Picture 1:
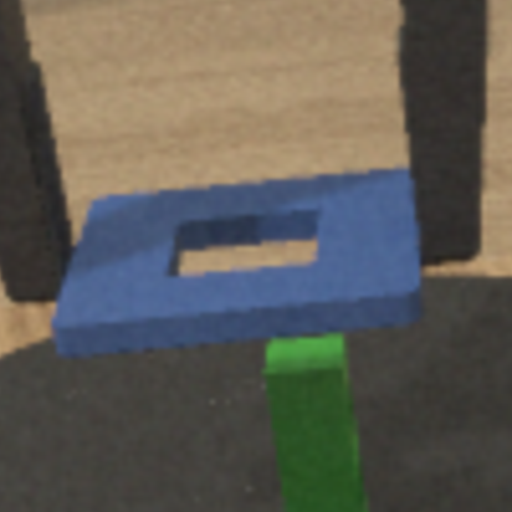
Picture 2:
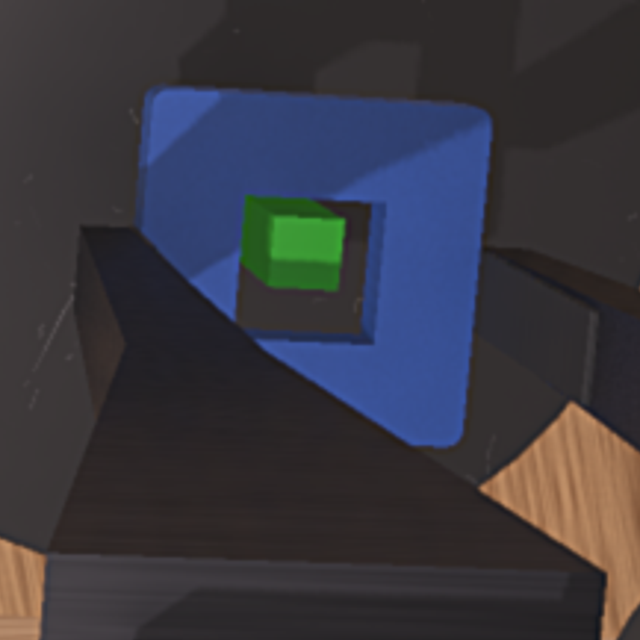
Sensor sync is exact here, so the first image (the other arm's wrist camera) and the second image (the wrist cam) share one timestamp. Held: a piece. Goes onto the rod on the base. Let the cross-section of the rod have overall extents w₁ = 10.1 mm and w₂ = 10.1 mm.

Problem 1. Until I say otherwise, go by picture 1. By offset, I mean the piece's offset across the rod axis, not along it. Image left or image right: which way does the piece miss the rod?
Image left

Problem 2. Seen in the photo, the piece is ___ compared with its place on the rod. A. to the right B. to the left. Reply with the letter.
B

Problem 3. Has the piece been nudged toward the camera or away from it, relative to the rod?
Away from it
